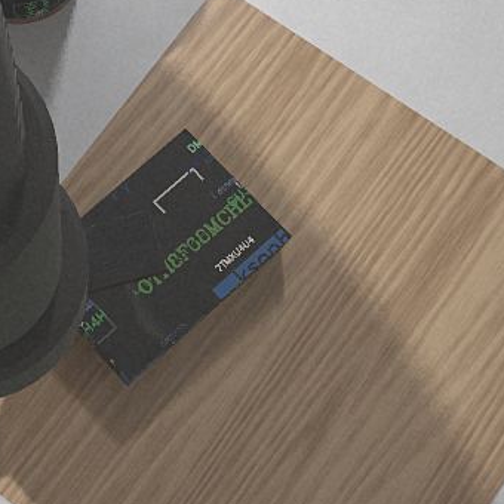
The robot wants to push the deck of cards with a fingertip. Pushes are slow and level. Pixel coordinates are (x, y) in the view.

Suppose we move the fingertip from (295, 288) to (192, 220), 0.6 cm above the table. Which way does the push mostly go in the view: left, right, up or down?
left

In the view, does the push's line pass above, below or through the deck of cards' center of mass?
Above it

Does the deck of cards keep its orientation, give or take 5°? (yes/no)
no
